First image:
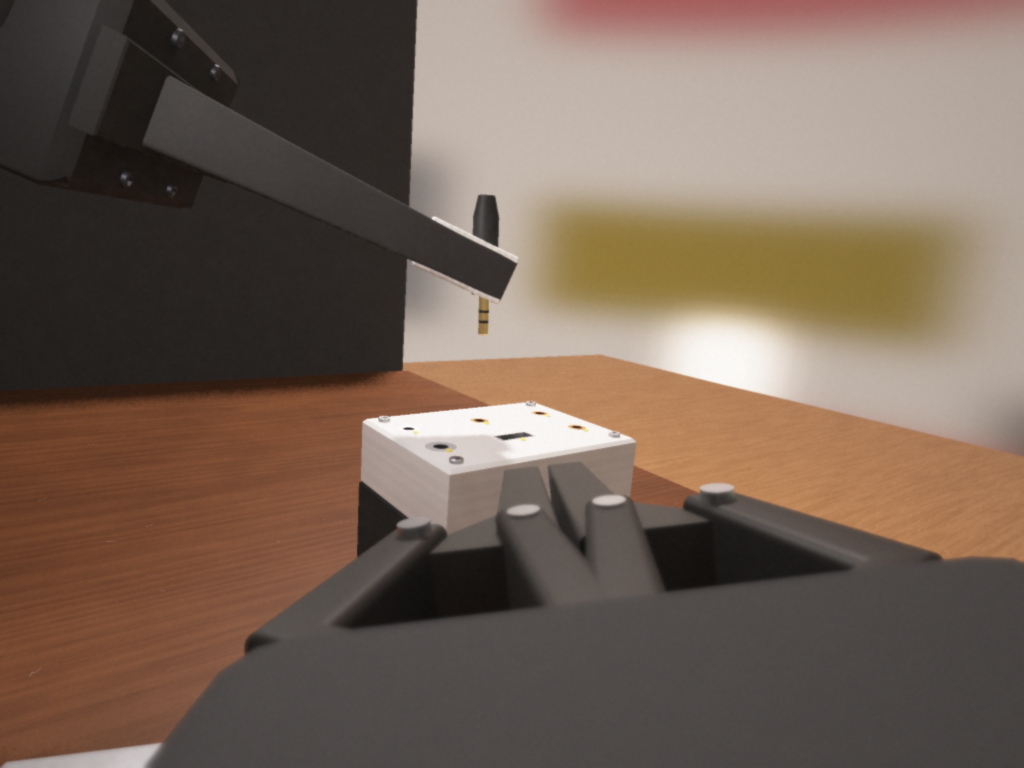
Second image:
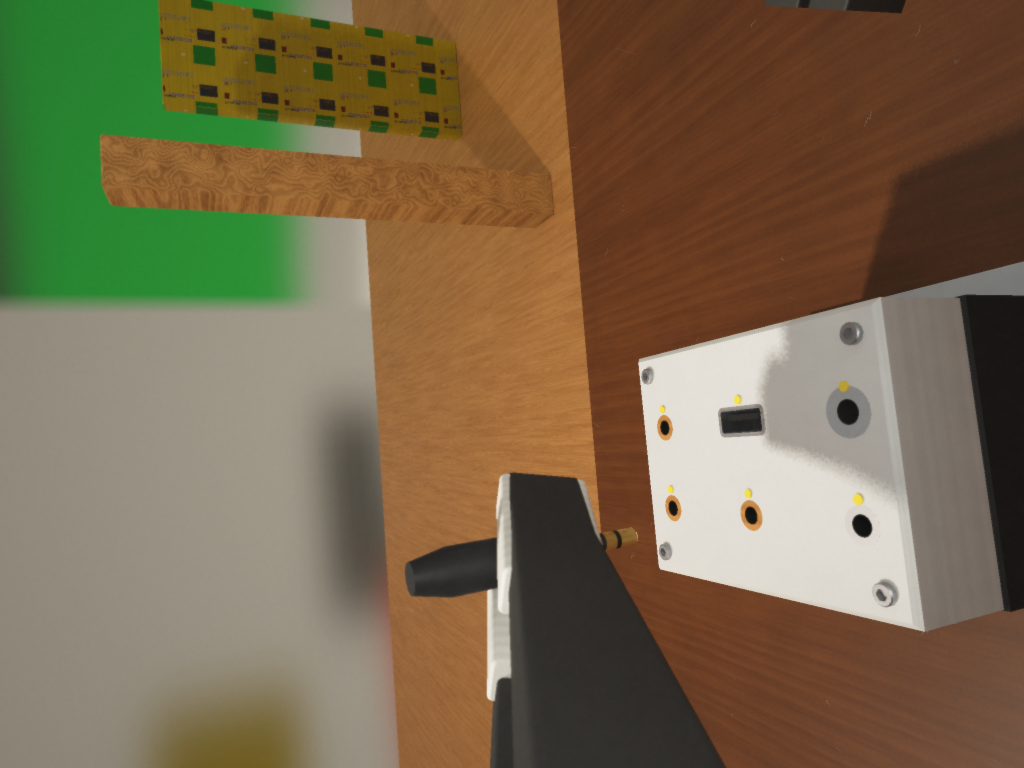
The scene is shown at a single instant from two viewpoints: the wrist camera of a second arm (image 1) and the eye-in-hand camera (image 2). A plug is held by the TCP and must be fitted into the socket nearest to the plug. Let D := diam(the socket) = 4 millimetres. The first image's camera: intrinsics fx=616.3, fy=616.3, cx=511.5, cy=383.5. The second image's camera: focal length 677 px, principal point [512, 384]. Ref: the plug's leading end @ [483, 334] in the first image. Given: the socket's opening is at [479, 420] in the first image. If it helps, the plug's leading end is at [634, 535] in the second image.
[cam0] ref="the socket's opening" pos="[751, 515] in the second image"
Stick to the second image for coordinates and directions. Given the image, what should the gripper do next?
Shift the plug 1 mm away from the camera. Then push it straight in.

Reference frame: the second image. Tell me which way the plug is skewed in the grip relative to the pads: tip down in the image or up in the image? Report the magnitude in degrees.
up, 1 degree
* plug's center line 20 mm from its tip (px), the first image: [484, 276]
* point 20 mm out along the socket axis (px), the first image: [483, 365]
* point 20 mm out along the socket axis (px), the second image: [676, 527]
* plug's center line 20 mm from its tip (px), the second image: [546, 552]
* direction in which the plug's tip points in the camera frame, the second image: [0.90, -0.06, 0.43]
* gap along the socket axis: 31 mm
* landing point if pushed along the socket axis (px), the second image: [753, 517]
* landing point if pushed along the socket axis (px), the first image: [477, 420]

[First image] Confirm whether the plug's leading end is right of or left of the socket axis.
left
